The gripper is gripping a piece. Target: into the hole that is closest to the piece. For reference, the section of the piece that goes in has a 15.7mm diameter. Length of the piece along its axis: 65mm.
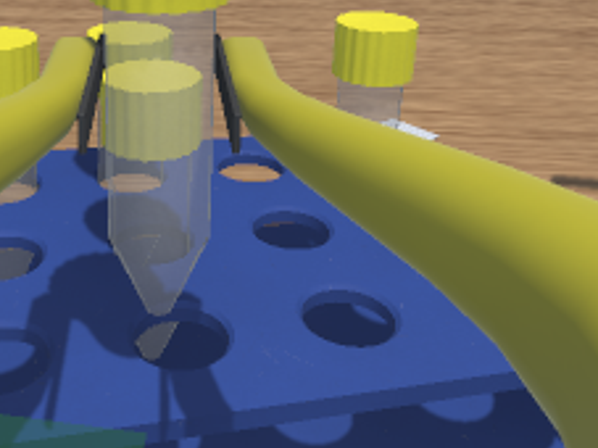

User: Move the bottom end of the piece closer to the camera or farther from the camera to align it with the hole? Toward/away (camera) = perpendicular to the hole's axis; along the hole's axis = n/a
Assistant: Farther
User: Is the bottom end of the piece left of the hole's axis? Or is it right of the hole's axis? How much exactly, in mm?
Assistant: Left, 4 mm
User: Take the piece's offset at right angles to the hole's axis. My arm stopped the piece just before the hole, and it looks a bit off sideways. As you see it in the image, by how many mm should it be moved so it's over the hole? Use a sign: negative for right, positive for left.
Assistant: -4 mm
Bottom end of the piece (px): [159, 308]
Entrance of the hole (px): [180, 333]
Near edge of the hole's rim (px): [181, 366]
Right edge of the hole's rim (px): [229, 333]
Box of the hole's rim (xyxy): [132, 303, 228, 366]
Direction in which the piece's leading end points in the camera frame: [-0.01, 0.94, 0.33]
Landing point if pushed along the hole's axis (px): [158, 350]
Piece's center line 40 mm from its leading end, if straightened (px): [159, 73]
